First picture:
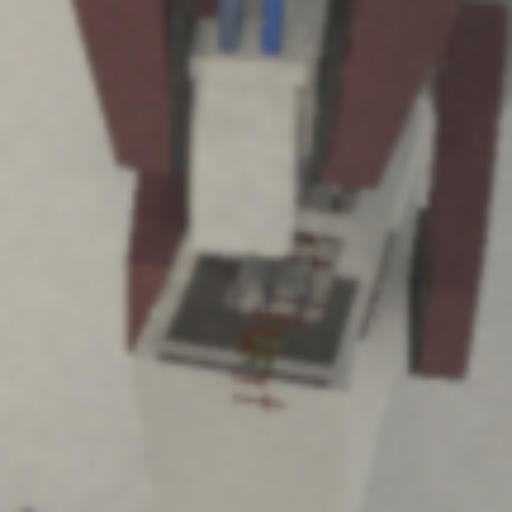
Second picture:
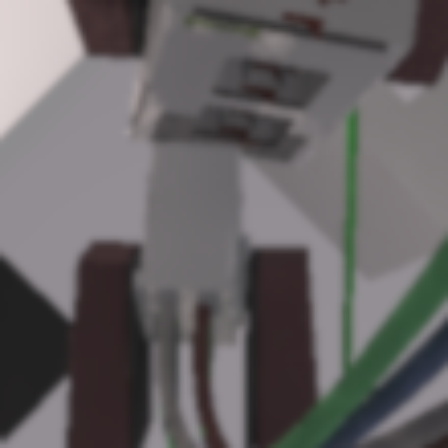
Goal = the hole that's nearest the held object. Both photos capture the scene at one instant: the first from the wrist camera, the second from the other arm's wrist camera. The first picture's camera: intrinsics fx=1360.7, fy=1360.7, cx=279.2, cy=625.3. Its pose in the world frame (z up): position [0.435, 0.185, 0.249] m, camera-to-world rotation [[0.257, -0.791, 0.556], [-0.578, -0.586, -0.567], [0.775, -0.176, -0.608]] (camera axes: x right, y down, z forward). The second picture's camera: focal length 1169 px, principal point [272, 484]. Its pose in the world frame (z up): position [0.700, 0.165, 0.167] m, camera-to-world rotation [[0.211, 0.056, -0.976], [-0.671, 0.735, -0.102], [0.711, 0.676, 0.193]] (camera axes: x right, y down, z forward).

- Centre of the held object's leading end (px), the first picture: [242, 230]
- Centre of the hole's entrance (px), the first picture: [284, 271]
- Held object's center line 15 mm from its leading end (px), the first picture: [248, 89]
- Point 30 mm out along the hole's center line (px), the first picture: [284, 25]
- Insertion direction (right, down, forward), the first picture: [0.00, 0.58, 0.82]
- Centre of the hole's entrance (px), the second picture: [242, 126]
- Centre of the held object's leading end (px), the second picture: [199, 173]
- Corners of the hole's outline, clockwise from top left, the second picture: [204, 103], [297, 119], [275, 147], [190, 133]
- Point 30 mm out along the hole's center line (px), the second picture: [214, 365]
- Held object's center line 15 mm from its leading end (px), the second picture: [190, 281]
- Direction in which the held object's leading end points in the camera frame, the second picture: [0.06, -0.96, 0.28]
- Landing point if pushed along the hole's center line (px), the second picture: [205, 124]
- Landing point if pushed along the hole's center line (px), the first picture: [244, 274]

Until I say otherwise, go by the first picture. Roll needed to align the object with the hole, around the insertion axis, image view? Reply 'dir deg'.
cw 12

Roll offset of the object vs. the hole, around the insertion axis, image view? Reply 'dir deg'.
ccw 12

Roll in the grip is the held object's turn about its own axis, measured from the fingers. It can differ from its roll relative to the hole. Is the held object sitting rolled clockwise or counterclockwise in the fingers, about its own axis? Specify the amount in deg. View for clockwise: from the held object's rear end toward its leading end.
Clockwise, 1°

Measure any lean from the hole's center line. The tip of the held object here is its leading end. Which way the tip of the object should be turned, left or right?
It should be turned to the right.

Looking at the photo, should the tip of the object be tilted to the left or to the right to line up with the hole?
To the right.

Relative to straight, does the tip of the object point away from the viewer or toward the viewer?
toward

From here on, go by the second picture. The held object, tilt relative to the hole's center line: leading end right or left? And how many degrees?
Left, 2°
